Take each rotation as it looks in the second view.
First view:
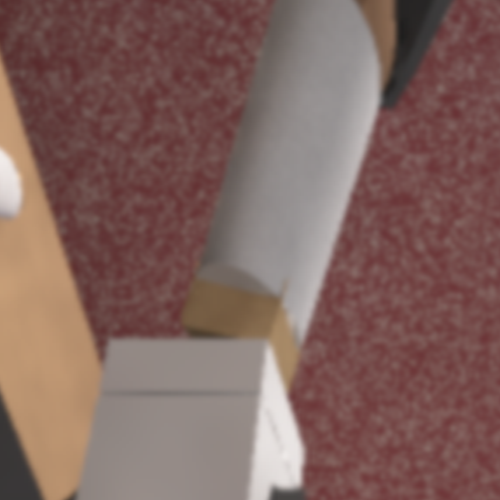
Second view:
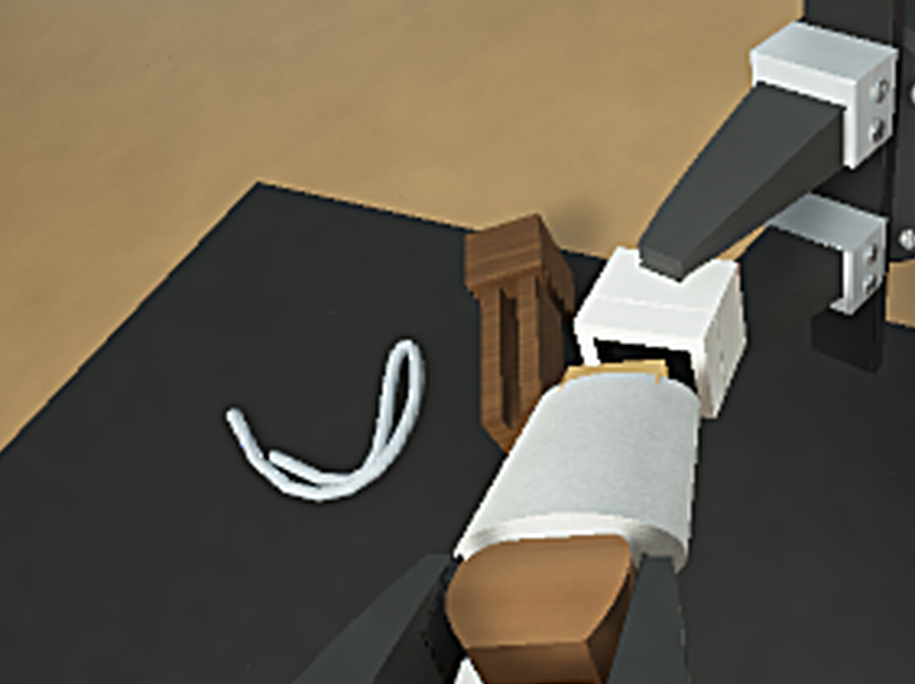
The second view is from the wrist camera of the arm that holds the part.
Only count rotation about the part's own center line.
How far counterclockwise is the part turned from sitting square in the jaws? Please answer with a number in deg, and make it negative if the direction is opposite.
5
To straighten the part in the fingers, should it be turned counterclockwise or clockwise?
Clockwise
